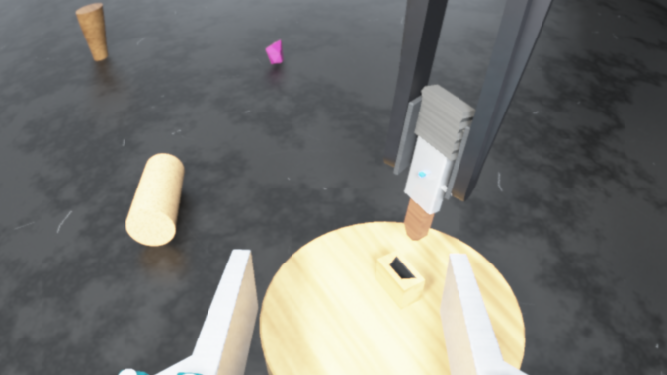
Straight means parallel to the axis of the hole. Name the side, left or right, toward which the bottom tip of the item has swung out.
left
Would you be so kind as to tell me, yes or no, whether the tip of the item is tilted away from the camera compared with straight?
No
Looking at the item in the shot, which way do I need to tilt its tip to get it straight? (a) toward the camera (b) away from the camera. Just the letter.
b
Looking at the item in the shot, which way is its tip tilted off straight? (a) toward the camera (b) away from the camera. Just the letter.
a
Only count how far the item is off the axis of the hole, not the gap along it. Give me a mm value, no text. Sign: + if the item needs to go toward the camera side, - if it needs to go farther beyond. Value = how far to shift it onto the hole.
3.5
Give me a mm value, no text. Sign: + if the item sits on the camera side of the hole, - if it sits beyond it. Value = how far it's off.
-3.5
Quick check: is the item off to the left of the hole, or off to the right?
It's off to the right.
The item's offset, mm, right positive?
1.7 mm
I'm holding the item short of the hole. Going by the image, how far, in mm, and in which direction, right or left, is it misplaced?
1.7 mm, right
